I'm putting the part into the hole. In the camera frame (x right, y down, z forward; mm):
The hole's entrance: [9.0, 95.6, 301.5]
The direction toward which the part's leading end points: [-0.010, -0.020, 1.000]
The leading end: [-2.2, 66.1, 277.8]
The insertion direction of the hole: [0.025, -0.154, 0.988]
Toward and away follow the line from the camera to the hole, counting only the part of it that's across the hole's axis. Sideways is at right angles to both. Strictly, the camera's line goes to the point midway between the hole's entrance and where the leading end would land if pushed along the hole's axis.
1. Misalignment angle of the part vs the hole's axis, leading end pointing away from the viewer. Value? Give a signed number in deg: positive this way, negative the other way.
8
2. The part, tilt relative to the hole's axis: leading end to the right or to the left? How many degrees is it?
Left, 2 degrees
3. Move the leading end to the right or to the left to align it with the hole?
Right
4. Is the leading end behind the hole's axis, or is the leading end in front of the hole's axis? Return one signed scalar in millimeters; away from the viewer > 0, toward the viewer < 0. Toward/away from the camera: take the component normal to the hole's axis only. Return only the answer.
-32
